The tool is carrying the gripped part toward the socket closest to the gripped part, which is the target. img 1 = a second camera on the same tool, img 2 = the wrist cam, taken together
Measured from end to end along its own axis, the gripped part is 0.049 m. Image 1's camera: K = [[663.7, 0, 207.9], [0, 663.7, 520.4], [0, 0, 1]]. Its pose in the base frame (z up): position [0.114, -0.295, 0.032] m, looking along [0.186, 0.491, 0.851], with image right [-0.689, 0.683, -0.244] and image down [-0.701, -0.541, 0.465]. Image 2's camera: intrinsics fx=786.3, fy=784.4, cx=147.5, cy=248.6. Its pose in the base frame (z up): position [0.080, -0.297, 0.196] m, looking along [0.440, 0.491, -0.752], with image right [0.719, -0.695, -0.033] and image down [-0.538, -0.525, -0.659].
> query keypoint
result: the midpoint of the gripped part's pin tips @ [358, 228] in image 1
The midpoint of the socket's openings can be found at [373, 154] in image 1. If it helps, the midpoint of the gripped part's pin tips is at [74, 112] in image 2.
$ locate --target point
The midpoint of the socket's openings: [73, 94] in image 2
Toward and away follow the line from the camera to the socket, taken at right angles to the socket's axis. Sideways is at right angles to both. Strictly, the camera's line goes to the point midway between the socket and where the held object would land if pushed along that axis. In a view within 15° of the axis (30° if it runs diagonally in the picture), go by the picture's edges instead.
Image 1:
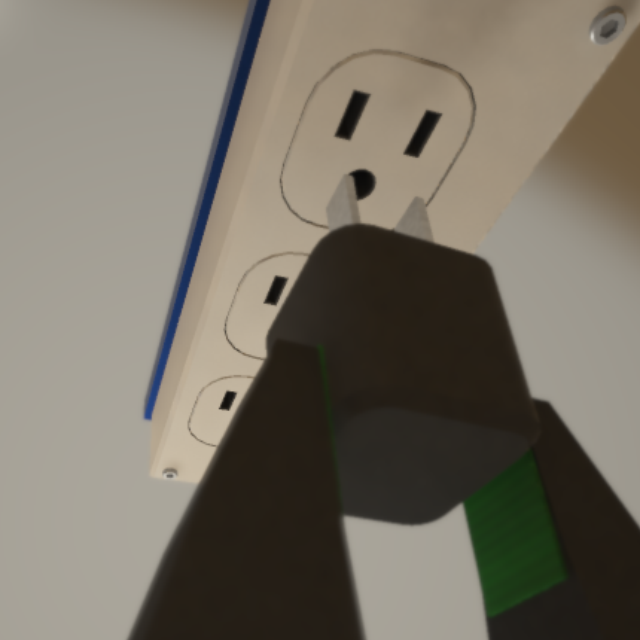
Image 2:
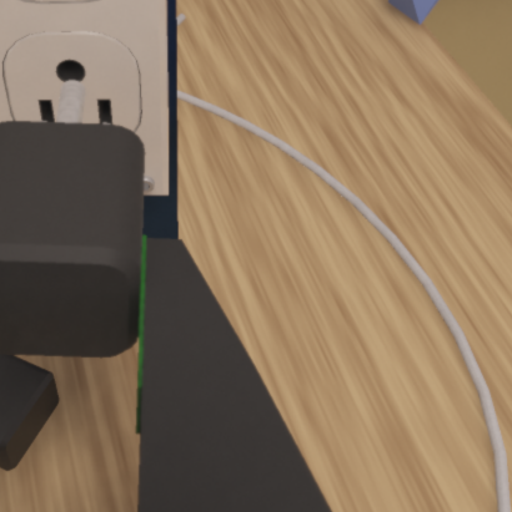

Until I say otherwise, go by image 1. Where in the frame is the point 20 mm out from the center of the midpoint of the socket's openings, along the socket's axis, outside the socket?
[389, 232]
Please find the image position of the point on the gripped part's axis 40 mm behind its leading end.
[391, 419]
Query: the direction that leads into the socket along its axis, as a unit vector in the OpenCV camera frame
[-0.01, -0.88, 0.48]
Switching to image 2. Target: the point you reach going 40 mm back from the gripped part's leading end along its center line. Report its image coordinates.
[54, 268]
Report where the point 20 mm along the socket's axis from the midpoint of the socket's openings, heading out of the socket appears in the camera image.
[65, 157]
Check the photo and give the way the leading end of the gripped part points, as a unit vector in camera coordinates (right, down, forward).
[0.02, -0.75, 0.66]
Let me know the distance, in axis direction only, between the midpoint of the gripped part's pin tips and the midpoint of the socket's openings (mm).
12.7 mm
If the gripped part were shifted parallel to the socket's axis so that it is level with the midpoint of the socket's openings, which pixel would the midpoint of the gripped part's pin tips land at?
[79, 73]
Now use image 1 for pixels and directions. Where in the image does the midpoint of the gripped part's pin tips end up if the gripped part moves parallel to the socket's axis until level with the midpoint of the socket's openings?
[350, 180]
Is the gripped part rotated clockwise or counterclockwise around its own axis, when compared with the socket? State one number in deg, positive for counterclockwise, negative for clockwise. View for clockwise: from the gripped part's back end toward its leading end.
-4
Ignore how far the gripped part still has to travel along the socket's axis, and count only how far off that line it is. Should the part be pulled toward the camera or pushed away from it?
pulled
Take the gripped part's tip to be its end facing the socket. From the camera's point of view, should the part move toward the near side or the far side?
Toward the near side.
